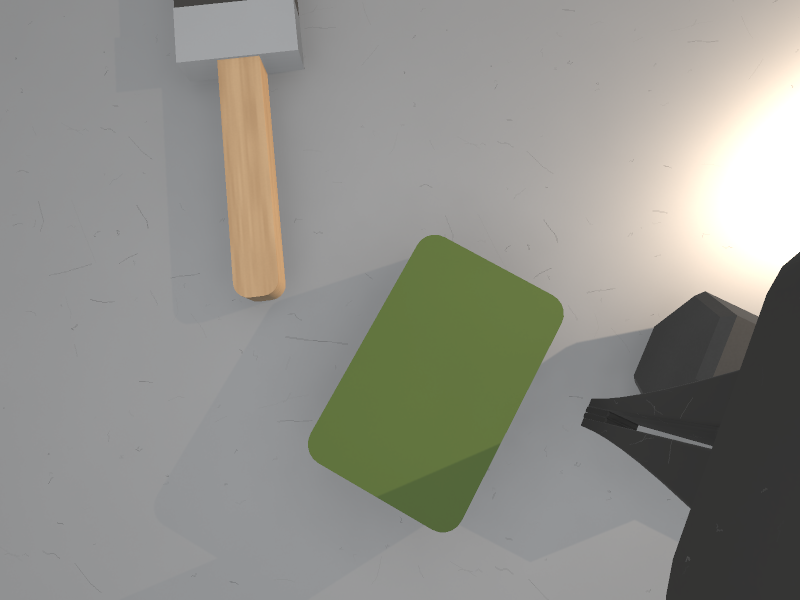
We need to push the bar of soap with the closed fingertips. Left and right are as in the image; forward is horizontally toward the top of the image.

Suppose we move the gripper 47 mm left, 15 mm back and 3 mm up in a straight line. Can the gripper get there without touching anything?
No
